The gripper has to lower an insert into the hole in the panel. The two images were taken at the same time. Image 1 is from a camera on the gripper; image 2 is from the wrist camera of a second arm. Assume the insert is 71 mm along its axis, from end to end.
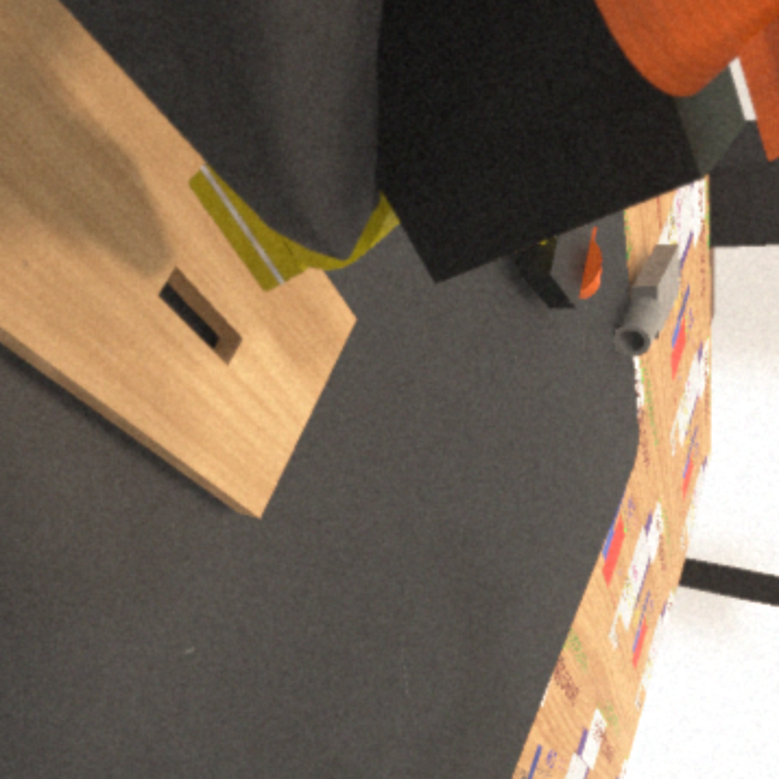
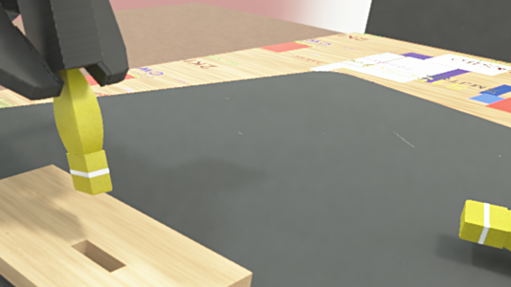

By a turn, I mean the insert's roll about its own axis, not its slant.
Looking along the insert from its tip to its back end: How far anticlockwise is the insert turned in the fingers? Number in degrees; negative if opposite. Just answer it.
19

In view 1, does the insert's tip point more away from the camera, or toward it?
away

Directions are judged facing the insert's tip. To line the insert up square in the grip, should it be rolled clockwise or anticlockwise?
clockwise

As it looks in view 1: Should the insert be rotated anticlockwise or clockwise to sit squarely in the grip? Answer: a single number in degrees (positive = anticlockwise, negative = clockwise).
19
